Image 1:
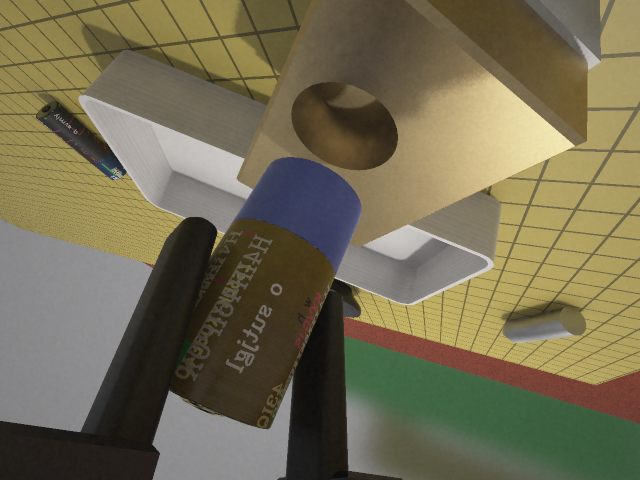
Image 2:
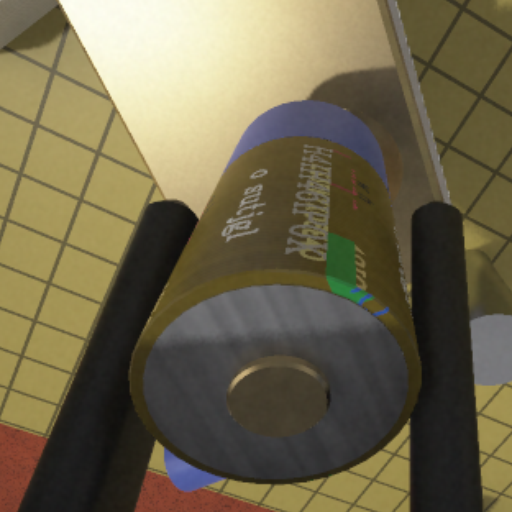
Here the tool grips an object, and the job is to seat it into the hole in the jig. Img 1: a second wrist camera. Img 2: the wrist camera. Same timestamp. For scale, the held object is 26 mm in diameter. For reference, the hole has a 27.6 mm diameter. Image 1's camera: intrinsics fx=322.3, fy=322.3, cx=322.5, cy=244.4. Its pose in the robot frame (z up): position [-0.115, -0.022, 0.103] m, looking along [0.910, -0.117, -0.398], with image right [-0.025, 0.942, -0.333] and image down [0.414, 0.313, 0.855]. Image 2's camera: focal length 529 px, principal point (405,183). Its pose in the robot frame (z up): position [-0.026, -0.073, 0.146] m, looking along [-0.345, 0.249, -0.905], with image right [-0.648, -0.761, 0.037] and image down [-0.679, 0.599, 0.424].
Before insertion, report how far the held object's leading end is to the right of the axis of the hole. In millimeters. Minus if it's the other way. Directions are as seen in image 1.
-1
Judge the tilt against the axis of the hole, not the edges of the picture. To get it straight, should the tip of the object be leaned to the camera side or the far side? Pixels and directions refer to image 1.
Lean it 2° to the camera side.
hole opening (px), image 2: (336,171)
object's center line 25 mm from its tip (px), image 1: (267,281)
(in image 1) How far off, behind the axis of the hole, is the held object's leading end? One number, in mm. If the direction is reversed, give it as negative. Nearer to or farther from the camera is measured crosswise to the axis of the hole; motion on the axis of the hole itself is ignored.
8
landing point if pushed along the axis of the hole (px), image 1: (333,149)
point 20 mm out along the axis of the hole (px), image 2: (327,217)
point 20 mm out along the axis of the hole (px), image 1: (315,196)
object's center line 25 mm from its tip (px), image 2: (300,246)
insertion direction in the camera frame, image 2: [-0.04, -0.42, 0.90]
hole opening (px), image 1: (342,132)
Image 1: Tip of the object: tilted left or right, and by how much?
Right by 4°
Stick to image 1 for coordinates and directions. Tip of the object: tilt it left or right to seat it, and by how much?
Left by 4°
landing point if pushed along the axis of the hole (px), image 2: (320,140)
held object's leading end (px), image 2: (310,171)
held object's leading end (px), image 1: (313,195)
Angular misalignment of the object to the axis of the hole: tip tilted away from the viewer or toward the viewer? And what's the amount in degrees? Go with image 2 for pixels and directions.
1° away
